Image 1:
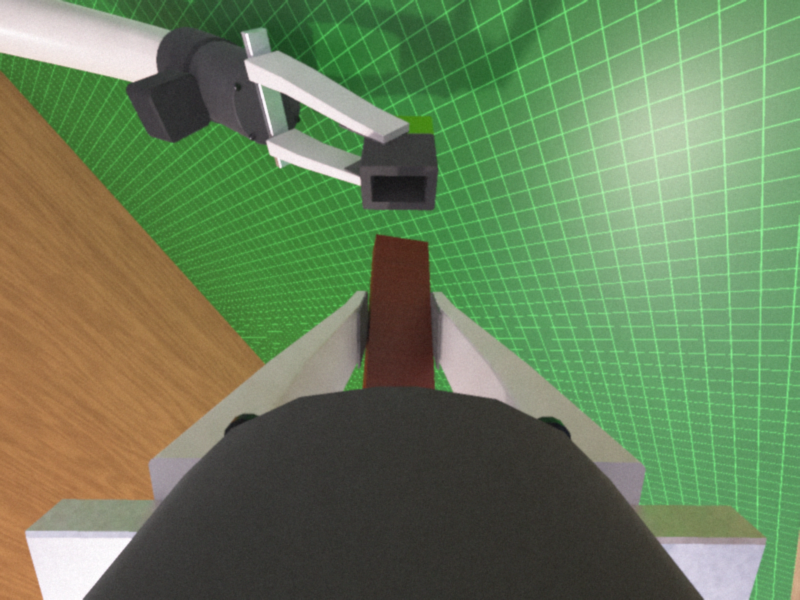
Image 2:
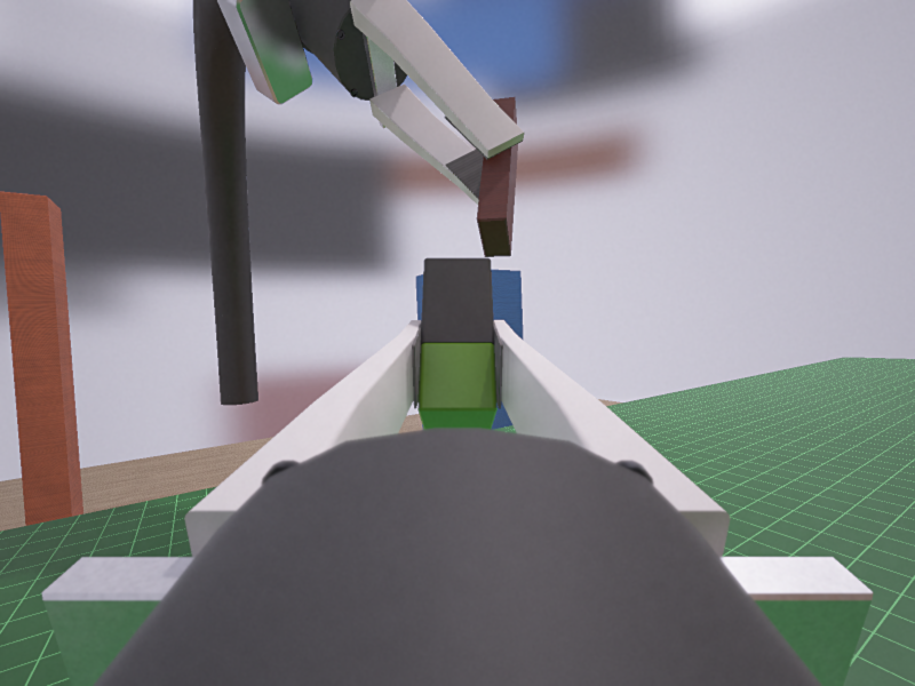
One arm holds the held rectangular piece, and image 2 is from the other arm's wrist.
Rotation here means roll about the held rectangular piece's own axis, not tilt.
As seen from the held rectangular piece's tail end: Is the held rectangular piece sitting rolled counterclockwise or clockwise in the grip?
clockwise
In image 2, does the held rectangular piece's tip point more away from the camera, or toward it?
toward
